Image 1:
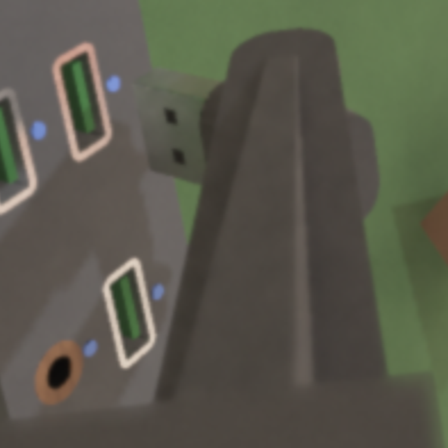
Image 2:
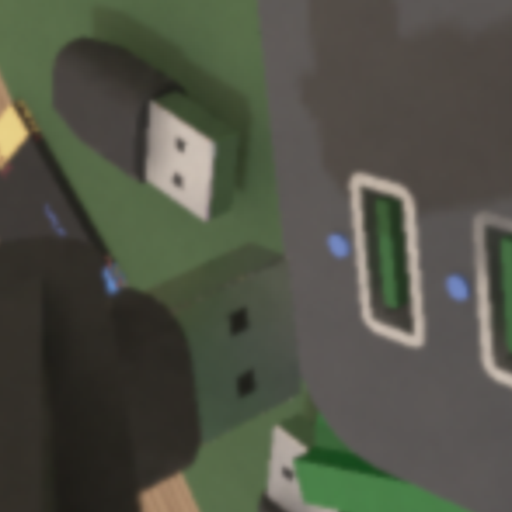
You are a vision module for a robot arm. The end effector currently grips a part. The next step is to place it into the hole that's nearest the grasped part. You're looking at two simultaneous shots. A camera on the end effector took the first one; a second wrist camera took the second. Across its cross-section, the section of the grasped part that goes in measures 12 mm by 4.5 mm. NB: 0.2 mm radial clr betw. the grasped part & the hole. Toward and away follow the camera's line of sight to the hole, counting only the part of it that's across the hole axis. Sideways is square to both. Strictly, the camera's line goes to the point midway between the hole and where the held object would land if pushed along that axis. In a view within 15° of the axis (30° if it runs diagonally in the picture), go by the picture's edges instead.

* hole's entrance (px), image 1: x=82, y=101
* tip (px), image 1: x=152, y=118
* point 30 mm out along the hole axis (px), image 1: x=268, y=149
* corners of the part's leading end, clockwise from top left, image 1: x=130, y=82, x=156, y=65, x=173, y=153, x=148, y=171
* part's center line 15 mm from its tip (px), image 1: x=248, y=143
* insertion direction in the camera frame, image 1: [-0.80, -0.09, 0.60]
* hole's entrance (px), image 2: x=387, y=260
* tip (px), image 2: x=277, y=316
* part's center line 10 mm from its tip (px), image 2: x=179, y=365
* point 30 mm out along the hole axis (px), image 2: x=97, y=404
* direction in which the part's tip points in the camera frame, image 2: [0.80, -0.30, 0.52]
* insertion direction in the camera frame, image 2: [0.80, -0.30, 0.52]
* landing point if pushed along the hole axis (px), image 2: x=387, y=262
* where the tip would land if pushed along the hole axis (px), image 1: x=82, y=100
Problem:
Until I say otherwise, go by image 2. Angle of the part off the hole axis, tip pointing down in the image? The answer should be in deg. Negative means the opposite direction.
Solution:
0
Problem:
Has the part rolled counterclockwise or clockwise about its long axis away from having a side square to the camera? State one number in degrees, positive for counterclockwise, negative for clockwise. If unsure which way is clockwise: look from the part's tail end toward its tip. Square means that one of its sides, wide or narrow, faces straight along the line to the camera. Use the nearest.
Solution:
-34
